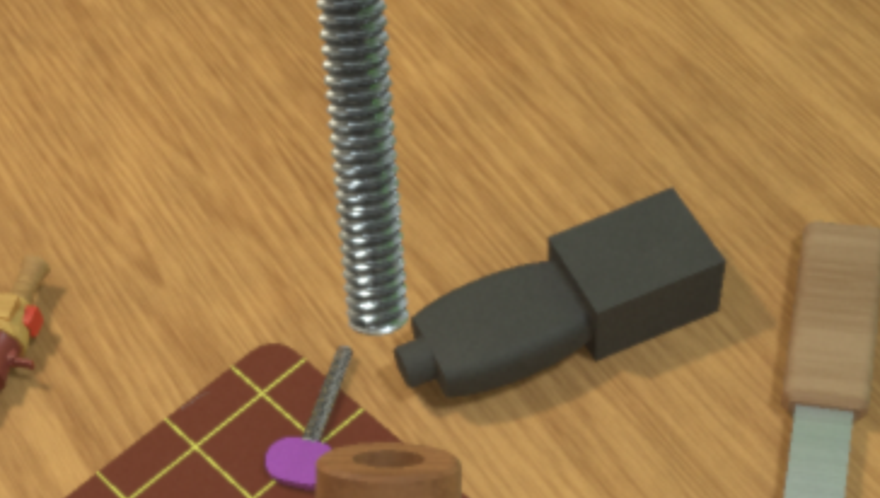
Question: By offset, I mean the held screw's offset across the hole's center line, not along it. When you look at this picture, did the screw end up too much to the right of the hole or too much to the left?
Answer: left
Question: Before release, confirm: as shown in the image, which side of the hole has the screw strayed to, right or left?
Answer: Left
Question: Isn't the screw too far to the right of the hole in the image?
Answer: No
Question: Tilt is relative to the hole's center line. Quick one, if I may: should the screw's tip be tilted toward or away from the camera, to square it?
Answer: Toward
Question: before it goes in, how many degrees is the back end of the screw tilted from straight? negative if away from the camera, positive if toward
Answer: +17°
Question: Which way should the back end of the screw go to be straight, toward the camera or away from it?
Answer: Away from the camera, by 17°.
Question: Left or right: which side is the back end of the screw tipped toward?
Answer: Left
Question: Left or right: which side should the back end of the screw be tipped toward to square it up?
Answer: Right
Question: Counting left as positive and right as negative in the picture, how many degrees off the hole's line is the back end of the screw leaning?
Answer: 5°
